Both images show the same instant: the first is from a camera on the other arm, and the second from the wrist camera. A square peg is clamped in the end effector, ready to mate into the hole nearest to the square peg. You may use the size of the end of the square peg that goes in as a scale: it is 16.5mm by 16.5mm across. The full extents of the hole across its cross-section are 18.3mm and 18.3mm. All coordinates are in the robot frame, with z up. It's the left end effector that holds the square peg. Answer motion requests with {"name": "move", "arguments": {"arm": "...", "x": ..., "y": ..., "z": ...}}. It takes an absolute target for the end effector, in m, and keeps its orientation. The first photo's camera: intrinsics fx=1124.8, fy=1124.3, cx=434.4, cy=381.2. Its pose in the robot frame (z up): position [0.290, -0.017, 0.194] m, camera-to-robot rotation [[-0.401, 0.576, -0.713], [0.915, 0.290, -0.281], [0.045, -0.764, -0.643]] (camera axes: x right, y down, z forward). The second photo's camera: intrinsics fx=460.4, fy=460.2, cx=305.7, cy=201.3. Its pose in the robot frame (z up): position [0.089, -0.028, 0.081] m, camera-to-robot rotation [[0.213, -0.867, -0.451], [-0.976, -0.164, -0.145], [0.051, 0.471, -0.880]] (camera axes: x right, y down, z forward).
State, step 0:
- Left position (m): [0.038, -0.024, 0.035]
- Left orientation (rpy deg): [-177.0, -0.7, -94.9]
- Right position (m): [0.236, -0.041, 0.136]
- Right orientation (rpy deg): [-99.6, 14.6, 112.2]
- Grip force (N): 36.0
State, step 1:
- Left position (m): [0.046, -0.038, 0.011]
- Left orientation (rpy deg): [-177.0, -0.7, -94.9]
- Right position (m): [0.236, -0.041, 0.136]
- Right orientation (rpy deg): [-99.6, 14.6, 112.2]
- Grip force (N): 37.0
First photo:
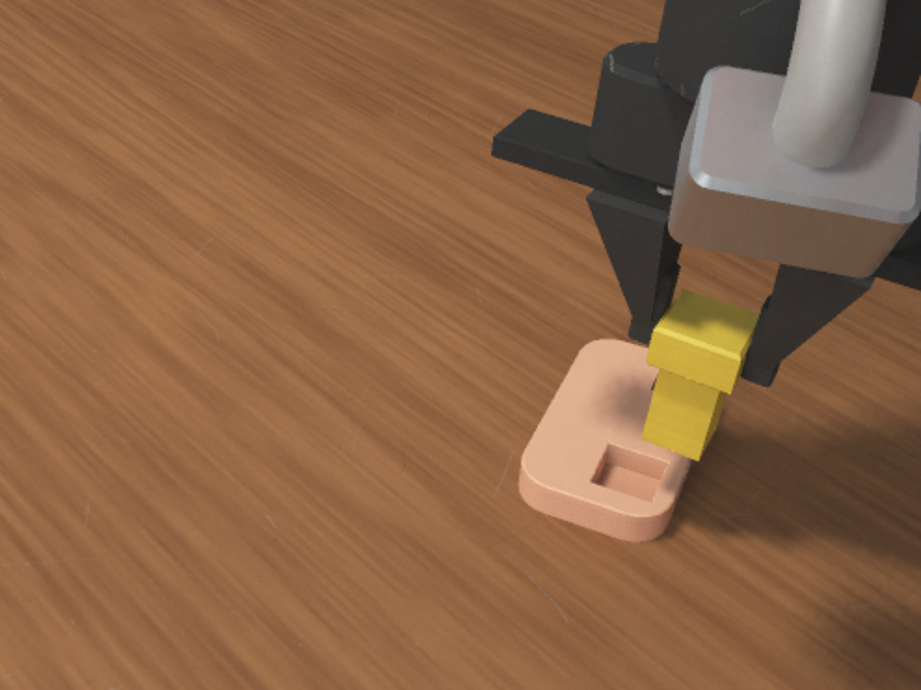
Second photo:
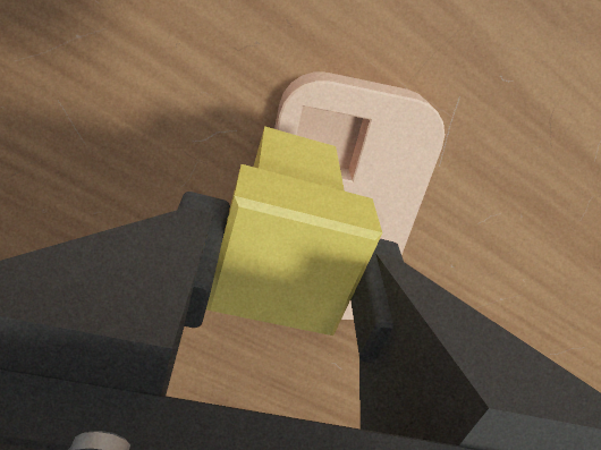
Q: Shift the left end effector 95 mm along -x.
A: {"name": "move", "arguments": {"arm": "left", "x": -0.049, "y": -0.038, "z": 0.011}}
